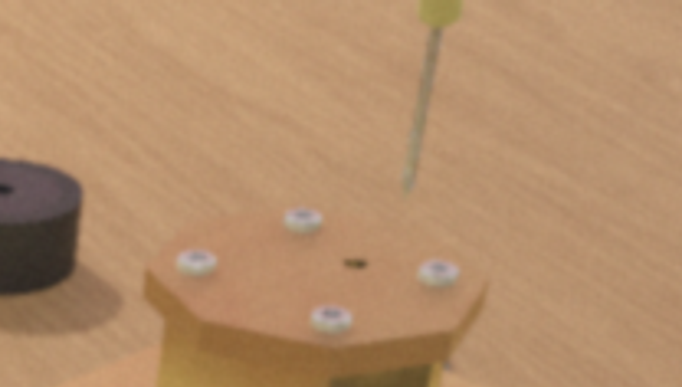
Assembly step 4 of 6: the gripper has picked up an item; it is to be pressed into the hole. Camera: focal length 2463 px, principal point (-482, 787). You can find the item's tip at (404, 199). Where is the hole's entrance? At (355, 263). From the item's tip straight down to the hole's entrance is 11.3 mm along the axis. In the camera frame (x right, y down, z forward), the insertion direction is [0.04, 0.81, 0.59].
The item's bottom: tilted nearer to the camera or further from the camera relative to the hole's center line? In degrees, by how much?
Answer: 21° further
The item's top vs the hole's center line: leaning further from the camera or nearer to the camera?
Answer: nearer
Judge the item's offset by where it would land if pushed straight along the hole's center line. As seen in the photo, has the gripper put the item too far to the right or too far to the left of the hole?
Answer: It has put it too far to the right.
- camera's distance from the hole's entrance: 41.7 cm
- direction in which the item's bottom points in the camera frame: [0.16, 0.55, 0.82]
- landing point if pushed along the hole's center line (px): (392, 267)
